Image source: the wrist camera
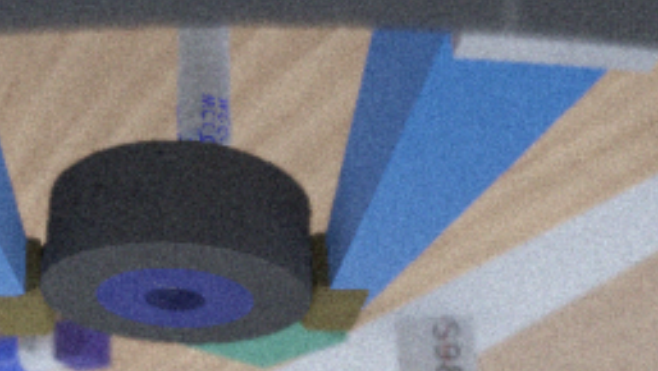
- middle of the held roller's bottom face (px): (180, 203)
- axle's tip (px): (204, 148)
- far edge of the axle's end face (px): (204, 157)
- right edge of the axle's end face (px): (222, 148)
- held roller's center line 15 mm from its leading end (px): (174, 298)
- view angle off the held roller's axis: 63 degrees
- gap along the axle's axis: 11.0 mm
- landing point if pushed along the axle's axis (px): (180, 139)
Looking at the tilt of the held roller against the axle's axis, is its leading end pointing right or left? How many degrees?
right, 3 degrees
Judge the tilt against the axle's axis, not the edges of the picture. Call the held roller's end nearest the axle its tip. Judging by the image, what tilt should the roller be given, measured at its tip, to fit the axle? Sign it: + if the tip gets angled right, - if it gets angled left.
-3°
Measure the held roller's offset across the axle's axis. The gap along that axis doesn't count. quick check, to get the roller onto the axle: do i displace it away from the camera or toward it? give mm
away from the camera, 2.8 mm
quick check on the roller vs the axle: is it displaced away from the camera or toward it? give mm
toward the camera, 2.8 mm
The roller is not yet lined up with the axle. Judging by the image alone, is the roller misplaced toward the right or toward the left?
Toward the left
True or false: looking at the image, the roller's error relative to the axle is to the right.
False
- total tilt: 3 degrees
